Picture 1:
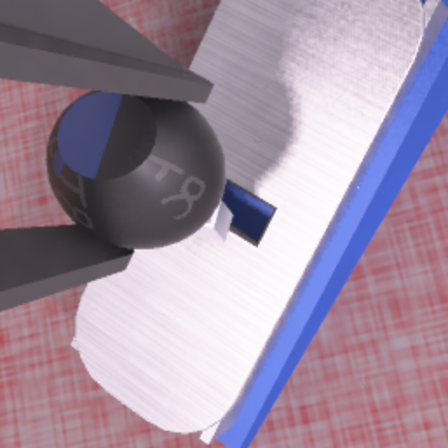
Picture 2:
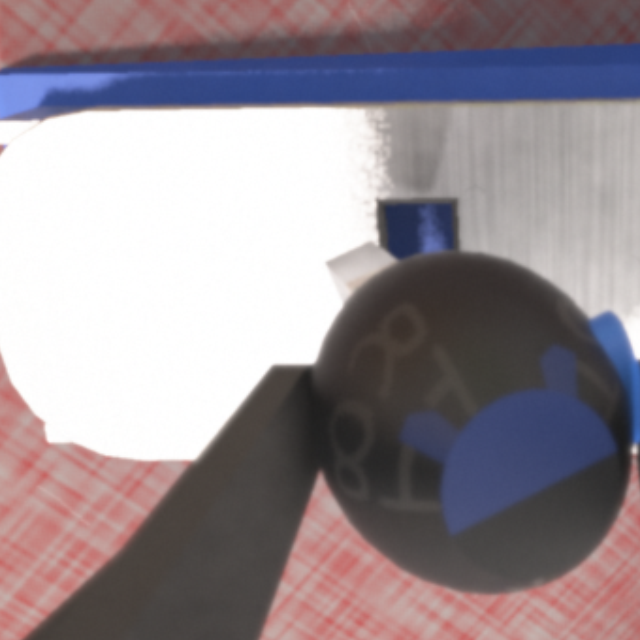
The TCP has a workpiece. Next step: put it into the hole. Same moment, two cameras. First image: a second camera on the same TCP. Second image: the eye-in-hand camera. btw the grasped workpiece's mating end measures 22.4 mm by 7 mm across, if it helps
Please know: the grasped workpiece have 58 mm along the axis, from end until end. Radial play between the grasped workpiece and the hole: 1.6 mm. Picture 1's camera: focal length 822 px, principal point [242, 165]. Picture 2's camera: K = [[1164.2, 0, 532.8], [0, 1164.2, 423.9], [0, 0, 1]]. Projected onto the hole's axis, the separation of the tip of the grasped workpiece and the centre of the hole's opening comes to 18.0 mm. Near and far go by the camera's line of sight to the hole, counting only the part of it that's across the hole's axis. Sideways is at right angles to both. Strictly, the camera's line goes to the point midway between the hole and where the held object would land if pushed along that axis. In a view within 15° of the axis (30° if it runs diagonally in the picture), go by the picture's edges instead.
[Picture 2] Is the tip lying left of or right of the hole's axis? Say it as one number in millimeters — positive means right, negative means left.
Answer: -4.2
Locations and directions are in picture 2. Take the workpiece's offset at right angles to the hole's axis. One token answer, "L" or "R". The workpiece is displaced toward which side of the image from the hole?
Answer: L
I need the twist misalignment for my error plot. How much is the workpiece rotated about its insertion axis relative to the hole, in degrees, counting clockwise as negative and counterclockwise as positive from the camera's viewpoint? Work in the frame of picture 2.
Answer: 18°
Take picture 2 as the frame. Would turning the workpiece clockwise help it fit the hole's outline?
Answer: Yes.
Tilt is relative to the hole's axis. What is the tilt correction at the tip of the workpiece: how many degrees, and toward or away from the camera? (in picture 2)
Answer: 10° toward the camera
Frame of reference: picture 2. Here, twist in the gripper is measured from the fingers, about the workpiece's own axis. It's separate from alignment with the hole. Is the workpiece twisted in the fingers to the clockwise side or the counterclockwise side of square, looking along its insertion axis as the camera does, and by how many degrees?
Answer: the counterclockwise side, 19 degrees
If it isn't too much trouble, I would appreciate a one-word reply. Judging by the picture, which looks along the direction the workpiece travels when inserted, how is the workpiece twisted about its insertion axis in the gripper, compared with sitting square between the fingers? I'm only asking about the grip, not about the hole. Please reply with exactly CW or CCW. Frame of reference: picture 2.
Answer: CCW
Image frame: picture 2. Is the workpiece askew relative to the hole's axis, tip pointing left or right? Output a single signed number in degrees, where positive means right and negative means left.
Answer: -20
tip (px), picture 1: [187, 220]
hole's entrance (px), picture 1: [225, 202]
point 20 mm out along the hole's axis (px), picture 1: [193, 206]
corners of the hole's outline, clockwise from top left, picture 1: [195, 163], [272, 209], [255, 242], [179, 196]
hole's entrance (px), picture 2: [421, 289]
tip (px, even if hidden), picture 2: [376, 322]
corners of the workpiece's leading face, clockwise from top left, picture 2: [323, 262], [369, 242], [426, 379], [383, 399]
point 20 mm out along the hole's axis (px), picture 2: [407, 330]
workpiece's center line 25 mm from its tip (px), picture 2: [429, 378]
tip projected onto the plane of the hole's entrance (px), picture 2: [391, 286]
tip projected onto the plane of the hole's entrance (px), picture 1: [216, 216]
